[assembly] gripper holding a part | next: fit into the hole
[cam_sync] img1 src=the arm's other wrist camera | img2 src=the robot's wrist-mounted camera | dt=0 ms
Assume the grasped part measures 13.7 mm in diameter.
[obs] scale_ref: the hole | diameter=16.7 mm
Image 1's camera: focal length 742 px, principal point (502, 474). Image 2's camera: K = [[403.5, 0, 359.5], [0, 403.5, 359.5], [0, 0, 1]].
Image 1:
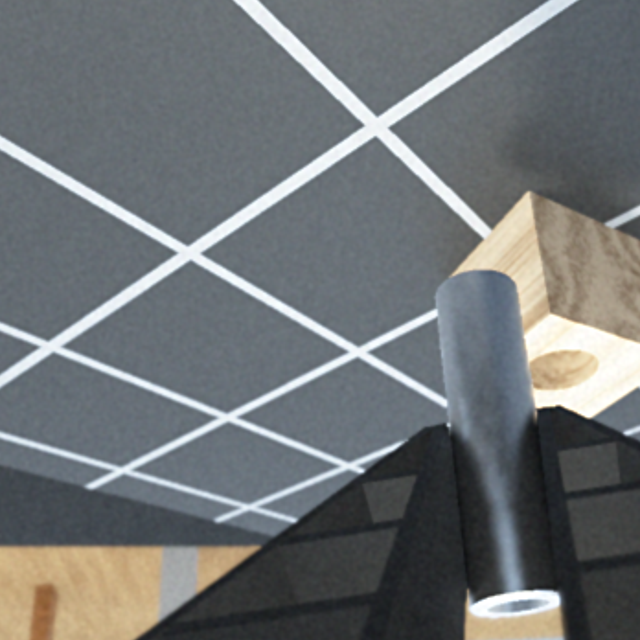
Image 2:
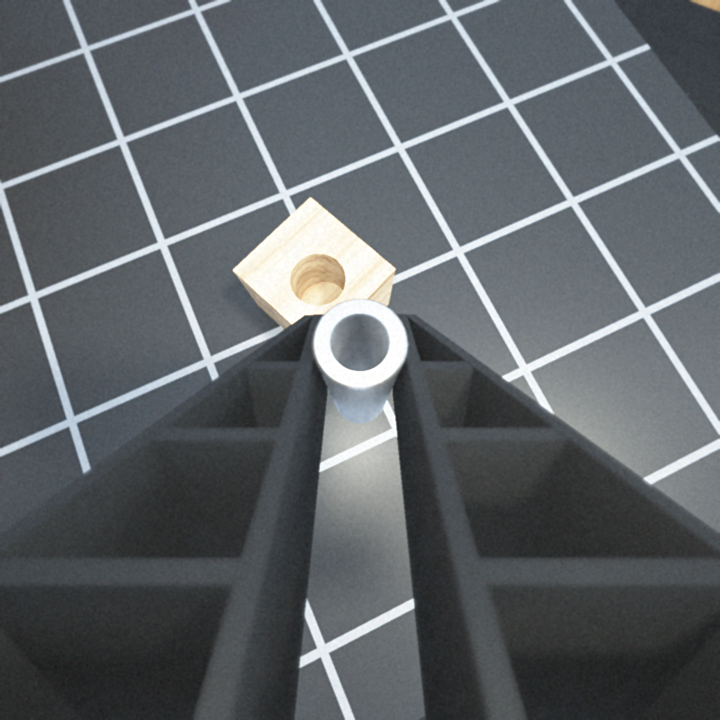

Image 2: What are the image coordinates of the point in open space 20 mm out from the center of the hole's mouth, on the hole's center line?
(309, 246)

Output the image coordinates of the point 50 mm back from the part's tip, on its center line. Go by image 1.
(516, 592)

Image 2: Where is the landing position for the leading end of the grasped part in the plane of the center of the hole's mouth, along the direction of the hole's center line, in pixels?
(360, 399)

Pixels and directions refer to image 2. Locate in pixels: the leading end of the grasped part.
(360, 397)

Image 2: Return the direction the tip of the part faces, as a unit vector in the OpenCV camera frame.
[0.00, 0.24, 0.97]

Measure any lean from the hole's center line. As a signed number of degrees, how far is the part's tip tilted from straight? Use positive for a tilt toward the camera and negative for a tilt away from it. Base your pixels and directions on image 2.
+1.7°

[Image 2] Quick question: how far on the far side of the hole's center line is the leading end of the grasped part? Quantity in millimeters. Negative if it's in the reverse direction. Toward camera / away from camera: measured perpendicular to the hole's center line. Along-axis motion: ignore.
-37.3

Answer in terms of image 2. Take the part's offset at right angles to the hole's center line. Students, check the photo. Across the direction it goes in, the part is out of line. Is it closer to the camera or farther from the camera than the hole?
Closer

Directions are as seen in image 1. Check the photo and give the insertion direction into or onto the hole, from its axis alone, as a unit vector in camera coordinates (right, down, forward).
[-0.12, -0.91, 0.39]

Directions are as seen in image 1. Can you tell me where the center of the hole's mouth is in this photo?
(560, 370)

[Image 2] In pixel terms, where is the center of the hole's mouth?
(317, 279)

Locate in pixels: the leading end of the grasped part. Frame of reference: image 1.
(476, 295)

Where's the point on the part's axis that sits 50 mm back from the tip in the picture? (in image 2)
(359, 345)

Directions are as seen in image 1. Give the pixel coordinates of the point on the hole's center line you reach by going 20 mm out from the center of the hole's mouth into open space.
(575, 457)

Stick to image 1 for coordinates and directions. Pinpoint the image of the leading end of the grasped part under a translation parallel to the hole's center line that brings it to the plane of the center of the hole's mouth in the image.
(474, 277)

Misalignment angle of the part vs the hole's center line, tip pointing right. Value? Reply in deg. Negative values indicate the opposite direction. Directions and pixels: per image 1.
-0.1
